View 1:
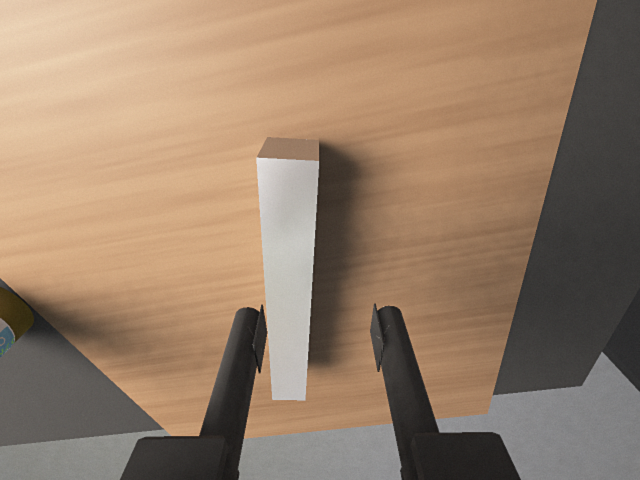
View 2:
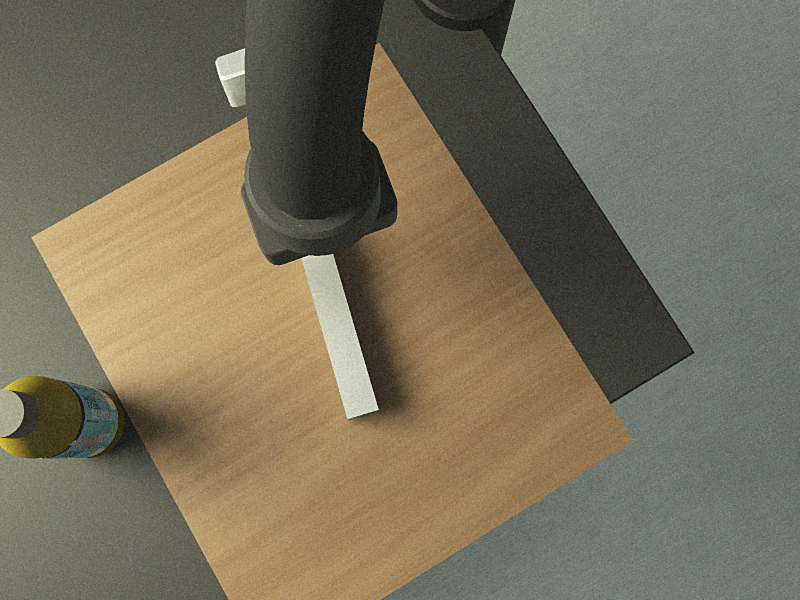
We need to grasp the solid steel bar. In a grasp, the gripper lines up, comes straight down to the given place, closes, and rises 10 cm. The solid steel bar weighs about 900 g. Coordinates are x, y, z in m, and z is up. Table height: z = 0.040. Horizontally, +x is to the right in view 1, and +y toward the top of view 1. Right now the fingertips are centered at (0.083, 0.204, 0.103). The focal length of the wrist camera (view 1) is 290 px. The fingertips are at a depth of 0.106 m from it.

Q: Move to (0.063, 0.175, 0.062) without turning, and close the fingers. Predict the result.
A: It's held firmly, and lifts cleanly.

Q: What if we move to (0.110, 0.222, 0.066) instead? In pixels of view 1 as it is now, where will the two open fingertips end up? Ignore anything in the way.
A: (335, 223) and (424, 222)

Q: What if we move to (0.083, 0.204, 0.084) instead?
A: (271, 283) and (364, 282)
